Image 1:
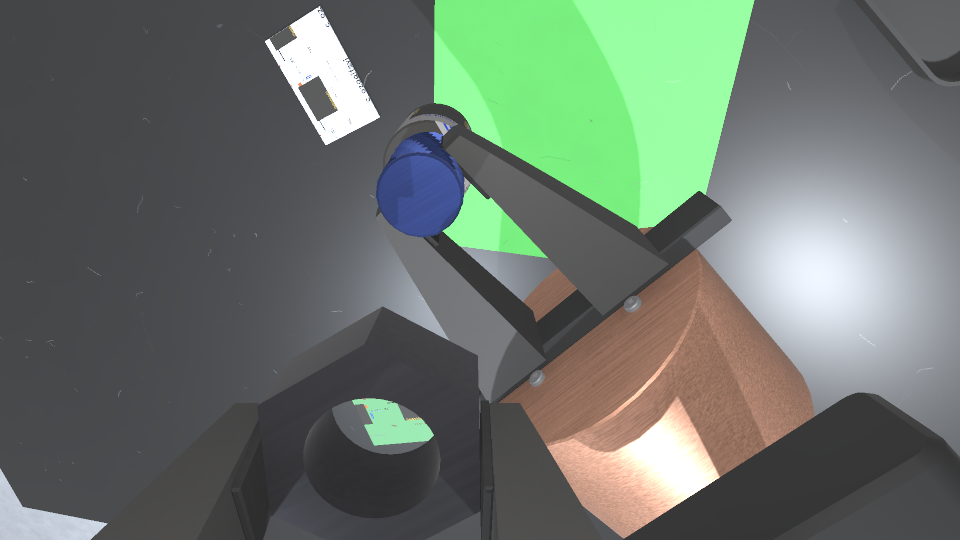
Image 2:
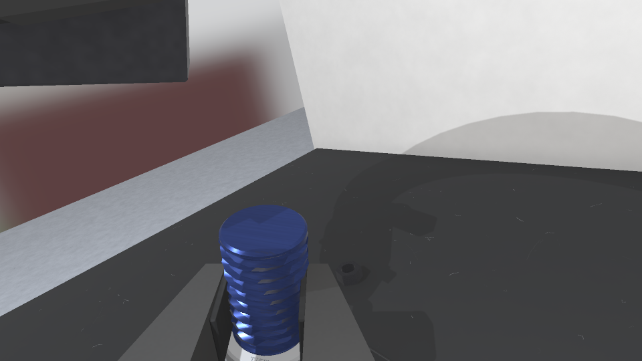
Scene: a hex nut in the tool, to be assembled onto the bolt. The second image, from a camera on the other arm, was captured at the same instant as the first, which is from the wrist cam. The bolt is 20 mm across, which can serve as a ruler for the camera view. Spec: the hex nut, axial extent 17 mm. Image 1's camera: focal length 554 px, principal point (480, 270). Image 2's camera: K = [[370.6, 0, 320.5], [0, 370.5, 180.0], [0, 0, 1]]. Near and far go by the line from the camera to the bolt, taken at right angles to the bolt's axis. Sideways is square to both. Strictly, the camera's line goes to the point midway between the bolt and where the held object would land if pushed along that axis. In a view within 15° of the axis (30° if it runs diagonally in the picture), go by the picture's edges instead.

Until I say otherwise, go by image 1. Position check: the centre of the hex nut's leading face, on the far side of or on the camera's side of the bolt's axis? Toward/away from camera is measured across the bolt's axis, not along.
Far side
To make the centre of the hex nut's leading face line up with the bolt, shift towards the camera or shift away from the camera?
Towards
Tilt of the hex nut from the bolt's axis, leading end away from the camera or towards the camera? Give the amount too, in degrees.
Away, 7°
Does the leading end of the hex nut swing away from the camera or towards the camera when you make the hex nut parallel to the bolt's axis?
Towards
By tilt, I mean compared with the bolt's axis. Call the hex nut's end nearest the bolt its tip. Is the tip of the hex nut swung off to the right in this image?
Yes.
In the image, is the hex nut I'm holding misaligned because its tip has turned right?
Yes
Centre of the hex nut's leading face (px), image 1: (388, 404)
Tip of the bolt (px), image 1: (419, 196)
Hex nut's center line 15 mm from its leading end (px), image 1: (374, 452)
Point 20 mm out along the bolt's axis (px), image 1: (411, 224)
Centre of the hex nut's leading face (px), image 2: (57, 64)
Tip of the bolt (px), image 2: (263, 226)
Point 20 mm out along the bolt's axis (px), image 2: (257, 141)
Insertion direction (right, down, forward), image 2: [-0.01, 0.88, 0.47]
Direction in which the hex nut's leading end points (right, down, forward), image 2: [-0.10, 0.92, 0.37]
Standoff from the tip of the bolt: 37.4 mm
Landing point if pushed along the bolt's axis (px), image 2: (125, 283)
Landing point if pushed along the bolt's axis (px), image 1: (409, 309)
